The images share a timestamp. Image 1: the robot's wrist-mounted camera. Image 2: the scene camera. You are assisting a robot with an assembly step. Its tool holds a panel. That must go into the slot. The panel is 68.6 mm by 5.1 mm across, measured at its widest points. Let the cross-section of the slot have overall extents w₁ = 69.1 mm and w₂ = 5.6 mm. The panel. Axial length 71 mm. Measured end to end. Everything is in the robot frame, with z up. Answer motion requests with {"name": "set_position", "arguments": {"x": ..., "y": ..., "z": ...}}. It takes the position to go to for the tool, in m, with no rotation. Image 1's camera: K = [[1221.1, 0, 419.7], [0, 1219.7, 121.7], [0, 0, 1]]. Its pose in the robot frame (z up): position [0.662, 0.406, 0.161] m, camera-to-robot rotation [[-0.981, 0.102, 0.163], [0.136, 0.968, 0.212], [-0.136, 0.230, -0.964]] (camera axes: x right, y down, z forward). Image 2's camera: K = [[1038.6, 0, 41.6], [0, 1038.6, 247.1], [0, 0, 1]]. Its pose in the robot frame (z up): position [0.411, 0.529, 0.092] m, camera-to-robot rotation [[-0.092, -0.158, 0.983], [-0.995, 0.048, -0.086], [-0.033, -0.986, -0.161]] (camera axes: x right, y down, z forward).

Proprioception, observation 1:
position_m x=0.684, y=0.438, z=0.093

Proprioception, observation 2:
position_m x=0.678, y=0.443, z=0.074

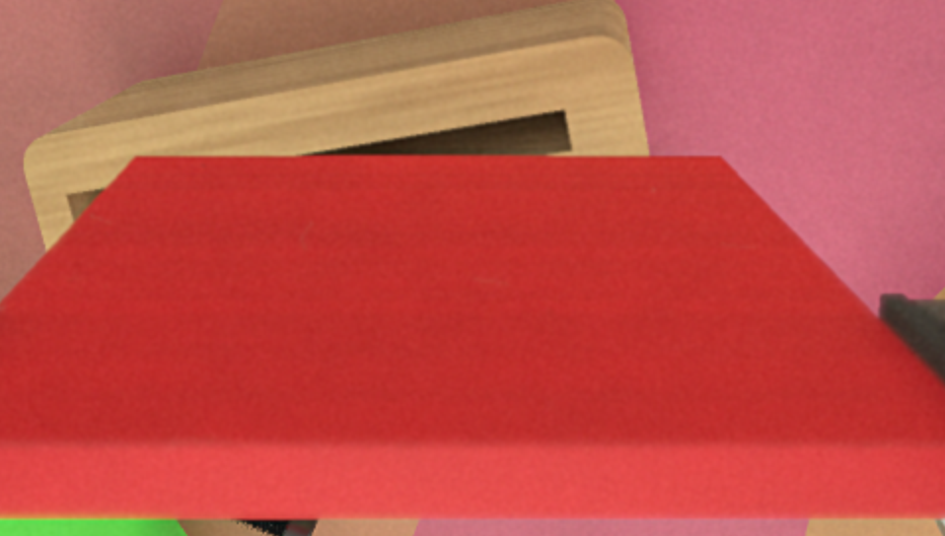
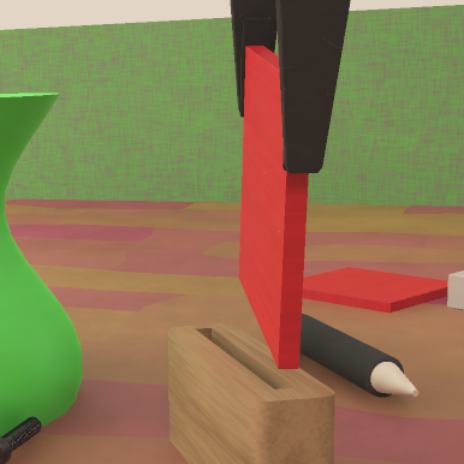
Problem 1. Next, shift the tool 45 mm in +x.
{"name": "set_position", "arguments": {"x": 0.723, "y": 0.443, "z": 0.074}}
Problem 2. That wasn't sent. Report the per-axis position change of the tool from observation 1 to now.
x=-0.006, y=0.005, z=-0.019
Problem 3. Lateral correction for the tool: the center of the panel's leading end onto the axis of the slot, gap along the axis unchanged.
{"name": "set_position", "arguments": {"x": 0.696, "y": 0.445, "z": 0.074}}
